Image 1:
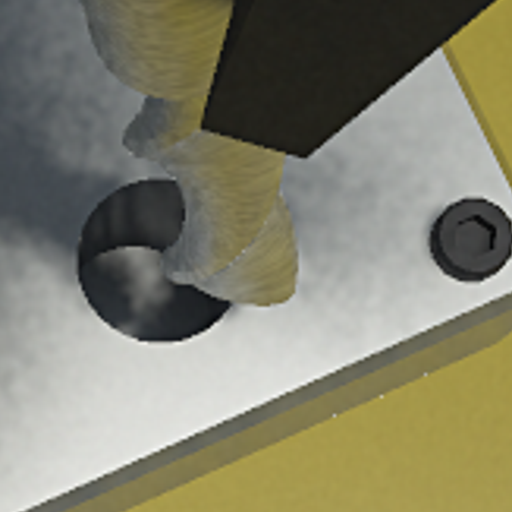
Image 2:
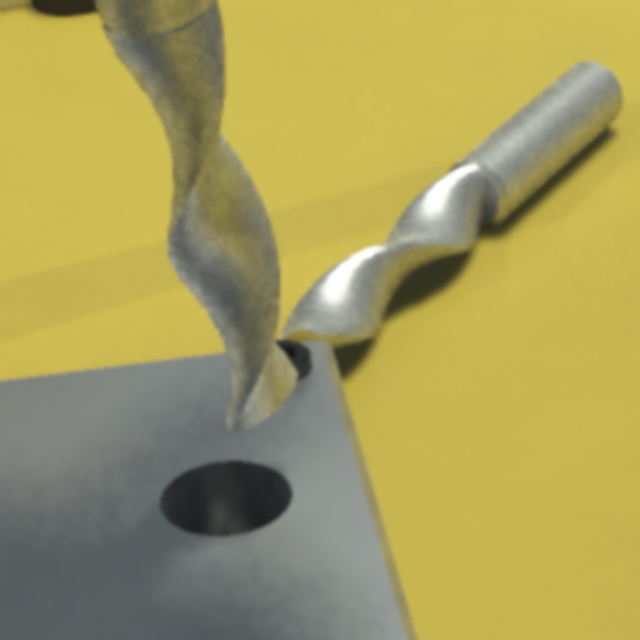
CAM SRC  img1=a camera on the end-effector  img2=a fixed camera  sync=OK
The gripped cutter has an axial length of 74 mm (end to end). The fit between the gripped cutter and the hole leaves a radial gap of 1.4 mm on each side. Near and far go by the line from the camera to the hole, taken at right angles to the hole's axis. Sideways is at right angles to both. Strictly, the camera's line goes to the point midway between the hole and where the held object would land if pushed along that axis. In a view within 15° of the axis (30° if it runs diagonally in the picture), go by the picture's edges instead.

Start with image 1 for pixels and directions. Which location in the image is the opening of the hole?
(160, 260)
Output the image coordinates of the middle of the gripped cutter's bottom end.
(231, 271)
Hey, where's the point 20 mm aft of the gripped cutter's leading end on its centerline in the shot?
(211, 167)
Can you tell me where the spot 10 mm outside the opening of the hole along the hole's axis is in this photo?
(176, 222)
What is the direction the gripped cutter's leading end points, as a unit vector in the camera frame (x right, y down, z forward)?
[0.19, 0.18, 0.97]
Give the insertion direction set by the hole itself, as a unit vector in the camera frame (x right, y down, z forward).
[-0.01, 0.12, 0.99]
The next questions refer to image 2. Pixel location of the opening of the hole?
(226, 497)
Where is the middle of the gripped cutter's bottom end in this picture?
(262, 399)
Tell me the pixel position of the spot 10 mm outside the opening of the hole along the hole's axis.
(216, 404)
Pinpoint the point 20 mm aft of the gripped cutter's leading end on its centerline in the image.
(215, 223)
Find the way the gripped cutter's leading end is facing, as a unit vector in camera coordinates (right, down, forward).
[0.13, 0.67, 0.73]
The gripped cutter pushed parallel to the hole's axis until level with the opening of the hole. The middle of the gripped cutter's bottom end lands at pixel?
(269, 477)
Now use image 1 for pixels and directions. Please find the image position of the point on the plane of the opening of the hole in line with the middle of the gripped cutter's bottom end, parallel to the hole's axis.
(214, 300)
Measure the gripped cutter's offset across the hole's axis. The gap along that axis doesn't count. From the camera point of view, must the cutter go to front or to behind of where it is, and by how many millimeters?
To behind, 0.9 mm
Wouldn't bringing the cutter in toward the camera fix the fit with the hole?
No
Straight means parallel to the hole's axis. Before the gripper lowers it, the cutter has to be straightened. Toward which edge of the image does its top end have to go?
Right
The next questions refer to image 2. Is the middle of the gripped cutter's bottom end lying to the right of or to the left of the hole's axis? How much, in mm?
right, 4.1 mm
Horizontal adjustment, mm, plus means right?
-4.1 mm
